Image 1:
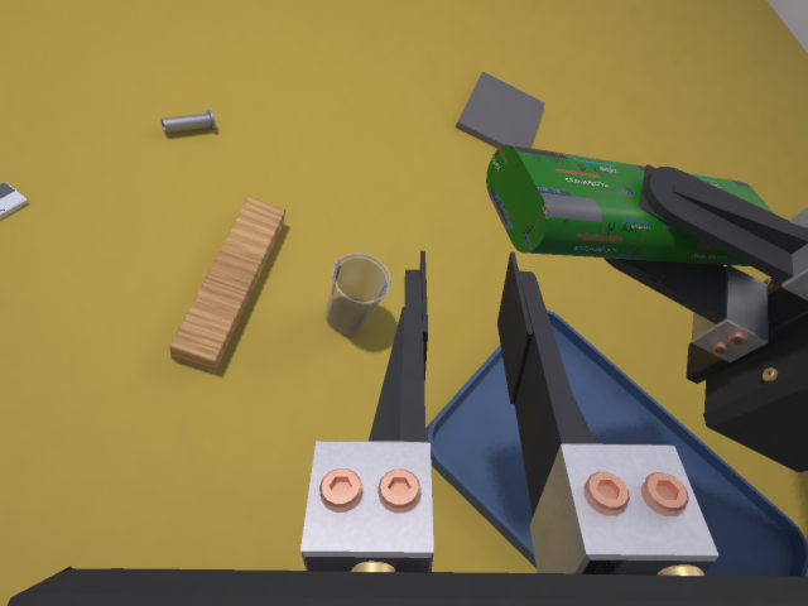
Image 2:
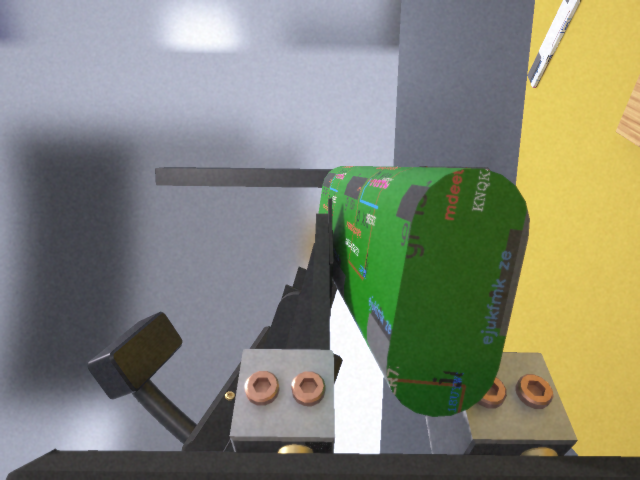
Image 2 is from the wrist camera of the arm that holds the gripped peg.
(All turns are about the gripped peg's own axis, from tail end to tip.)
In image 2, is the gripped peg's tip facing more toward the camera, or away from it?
away
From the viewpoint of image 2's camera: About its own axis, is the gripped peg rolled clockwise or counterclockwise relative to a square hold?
clockwise
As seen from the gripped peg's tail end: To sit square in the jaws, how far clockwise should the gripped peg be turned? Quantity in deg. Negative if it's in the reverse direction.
-7.6
